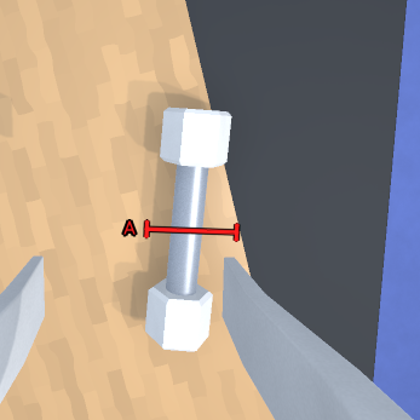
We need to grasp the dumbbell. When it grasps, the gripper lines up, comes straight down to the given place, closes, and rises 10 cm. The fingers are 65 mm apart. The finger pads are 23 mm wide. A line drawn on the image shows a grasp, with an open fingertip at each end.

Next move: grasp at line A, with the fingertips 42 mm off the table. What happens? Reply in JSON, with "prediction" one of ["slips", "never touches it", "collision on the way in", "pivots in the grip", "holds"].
{"prediction": "never touches it"}
